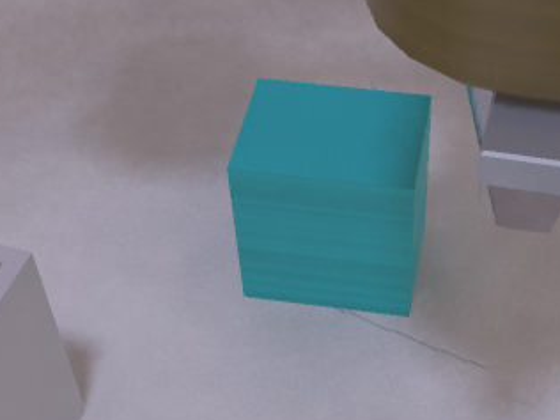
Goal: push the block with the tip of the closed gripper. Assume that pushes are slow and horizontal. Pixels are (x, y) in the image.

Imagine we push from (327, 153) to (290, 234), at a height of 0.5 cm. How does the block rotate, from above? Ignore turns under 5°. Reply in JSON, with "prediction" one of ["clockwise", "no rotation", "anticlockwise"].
{"prediction": "anticlockwise"}
